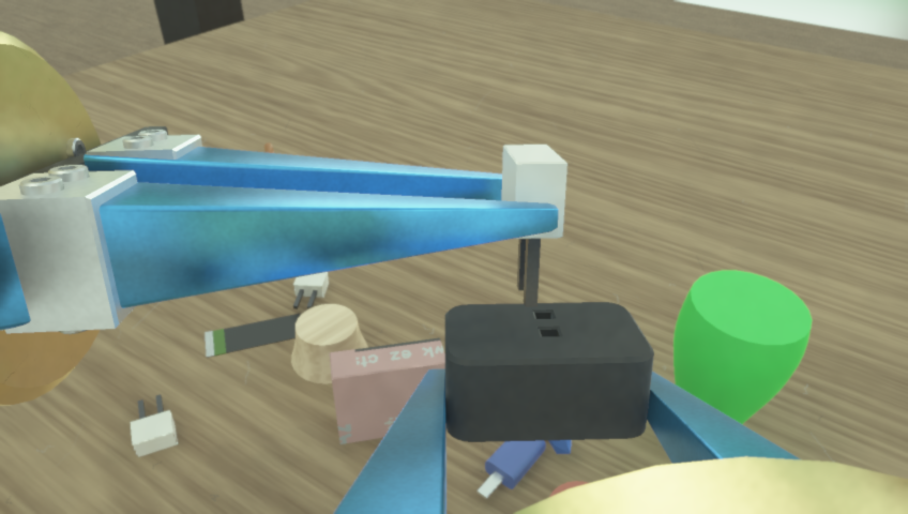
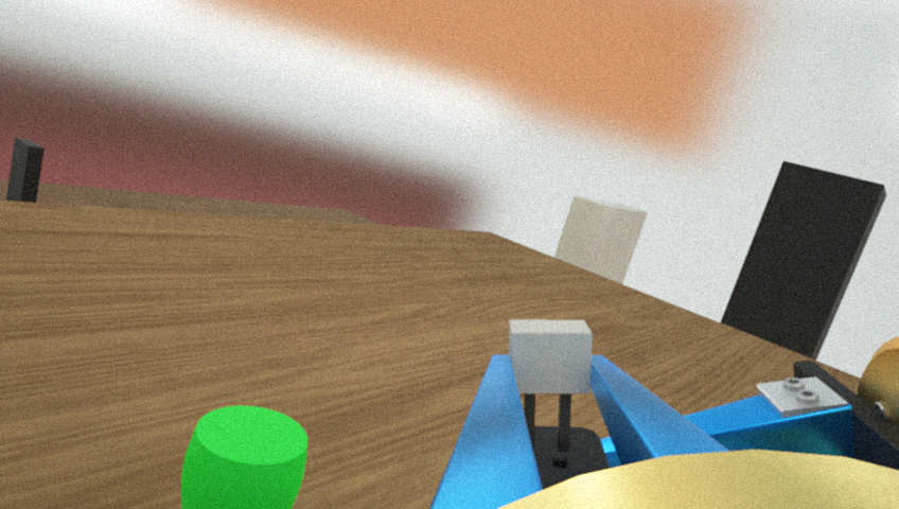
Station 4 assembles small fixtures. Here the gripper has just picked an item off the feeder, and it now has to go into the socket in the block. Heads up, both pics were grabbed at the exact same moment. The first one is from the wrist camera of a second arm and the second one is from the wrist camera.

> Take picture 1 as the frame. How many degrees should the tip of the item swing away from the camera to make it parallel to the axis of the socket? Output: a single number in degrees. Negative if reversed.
0
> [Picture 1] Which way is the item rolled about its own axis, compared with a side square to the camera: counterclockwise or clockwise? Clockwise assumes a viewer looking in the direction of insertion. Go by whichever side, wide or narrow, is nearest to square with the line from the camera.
Counterclockwise
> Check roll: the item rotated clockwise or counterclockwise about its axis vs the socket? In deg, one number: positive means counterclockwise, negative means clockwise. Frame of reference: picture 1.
3
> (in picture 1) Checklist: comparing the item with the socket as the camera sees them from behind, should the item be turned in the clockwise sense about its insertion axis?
Yes
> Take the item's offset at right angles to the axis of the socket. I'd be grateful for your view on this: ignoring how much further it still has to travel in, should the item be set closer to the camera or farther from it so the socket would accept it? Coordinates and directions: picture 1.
farther
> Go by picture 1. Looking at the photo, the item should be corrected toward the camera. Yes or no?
No
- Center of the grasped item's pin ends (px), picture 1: (526, 296)
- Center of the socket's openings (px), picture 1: (546, 322)
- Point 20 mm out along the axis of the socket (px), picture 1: (550, 230)
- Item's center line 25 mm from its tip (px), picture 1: (532, 175)
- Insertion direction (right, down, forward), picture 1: [0.01, 0.93, 0.36]
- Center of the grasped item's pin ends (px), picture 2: (545, 448)
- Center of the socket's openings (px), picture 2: (543, 462)
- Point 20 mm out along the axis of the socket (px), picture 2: (546, 383)
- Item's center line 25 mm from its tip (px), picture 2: (548, 344)
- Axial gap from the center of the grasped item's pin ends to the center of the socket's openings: 6 mm
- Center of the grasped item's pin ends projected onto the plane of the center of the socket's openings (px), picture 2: (545, 472)
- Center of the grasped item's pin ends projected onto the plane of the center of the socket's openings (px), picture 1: (525, 323)
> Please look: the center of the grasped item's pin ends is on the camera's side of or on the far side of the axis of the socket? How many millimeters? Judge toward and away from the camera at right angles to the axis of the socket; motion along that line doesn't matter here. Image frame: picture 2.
Camera's side, 4 mm
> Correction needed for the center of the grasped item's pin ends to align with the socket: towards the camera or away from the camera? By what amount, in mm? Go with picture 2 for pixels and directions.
Away, 4 mm
